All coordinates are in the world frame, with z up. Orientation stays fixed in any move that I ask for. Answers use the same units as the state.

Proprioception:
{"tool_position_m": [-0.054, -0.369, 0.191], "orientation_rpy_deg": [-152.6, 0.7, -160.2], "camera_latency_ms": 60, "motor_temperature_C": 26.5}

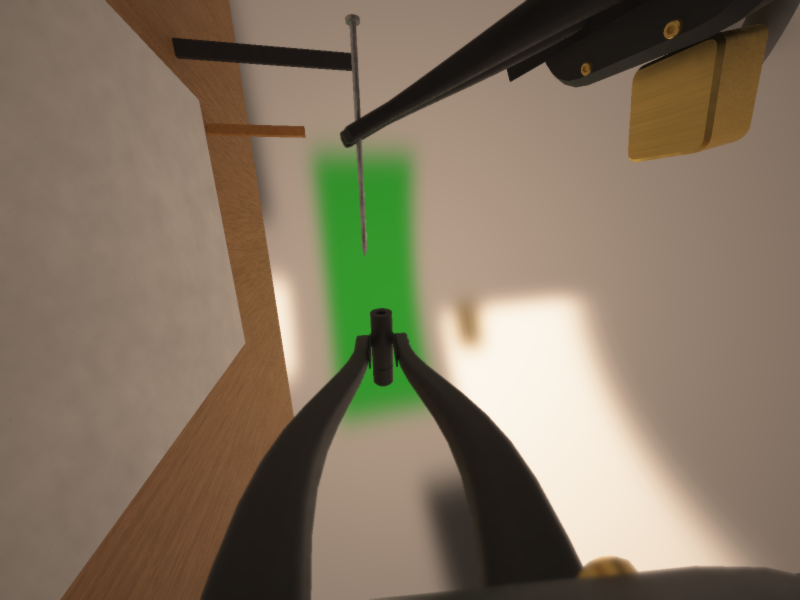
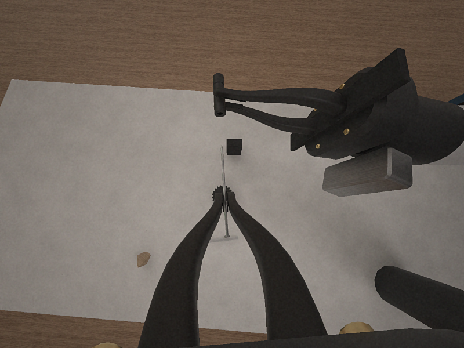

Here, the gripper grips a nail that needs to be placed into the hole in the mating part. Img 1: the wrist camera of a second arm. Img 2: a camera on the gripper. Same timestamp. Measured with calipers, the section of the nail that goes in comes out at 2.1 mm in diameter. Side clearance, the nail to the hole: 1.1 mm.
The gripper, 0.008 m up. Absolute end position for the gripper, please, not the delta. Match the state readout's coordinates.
[-0.054, -0.369, 0.199]
